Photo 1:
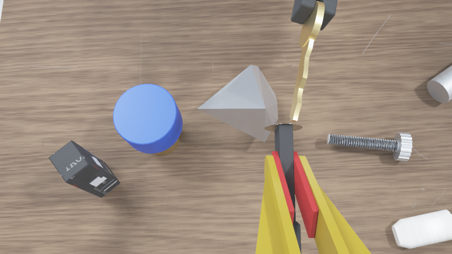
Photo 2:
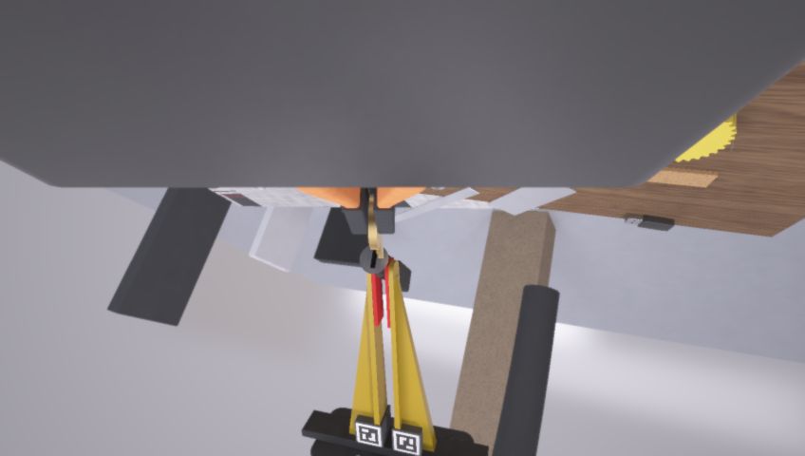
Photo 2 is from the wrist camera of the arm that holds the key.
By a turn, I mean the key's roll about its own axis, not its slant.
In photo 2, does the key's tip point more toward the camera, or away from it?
away
